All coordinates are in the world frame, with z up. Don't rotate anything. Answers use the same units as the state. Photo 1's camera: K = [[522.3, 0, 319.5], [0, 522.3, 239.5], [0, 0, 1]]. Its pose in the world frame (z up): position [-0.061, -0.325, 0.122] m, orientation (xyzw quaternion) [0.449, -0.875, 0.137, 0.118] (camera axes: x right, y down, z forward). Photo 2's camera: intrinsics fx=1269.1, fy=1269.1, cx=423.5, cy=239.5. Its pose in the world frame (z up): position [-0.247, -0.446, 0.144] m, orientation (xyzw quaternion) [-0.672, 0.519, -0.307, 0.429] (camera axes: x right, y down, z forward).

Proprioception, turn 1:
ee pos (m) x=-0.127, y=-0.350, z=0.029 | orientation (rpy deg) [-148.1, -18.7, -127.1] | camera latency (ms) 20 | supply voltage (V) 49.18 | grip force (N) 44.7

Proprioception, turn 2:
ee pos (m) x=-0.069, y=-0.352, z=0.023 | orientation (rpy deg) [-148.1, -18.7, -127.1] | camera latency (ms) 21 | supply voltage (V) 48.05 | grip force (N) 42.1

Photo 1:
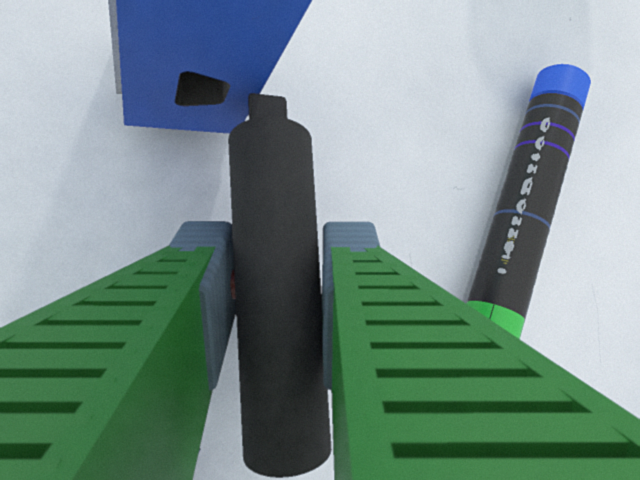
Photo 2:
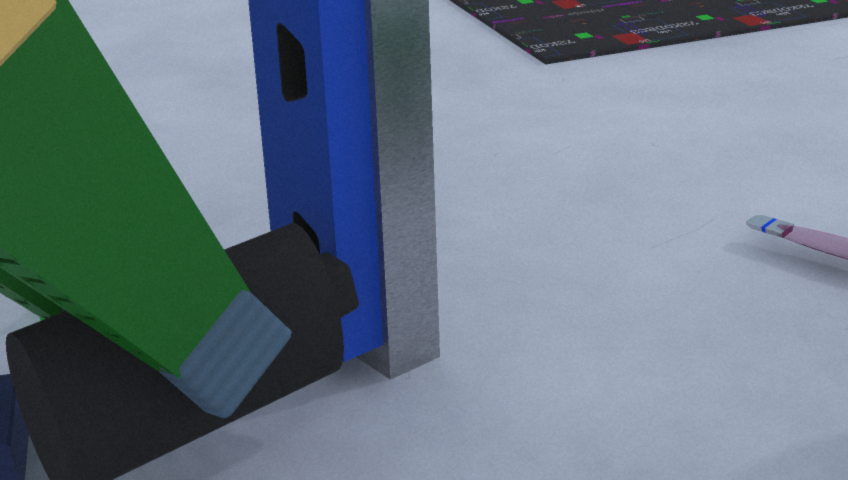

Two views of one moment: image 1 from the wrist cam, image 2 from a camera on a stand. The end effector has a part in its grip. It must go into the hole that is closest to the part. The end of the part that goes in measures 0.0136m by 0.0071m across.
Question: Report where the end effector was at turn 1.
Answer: x=-0.127, y=-0.350, z=0.029
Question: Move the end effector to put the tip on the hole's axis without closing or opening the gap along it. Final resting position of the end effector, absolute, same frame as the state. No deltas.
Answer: x=-0.062, y=-0.341, z=0.025
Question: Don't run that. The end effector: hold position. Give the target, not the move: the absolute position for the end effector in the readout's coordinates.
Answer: x=-0.069, y=-0.352, z=0.023
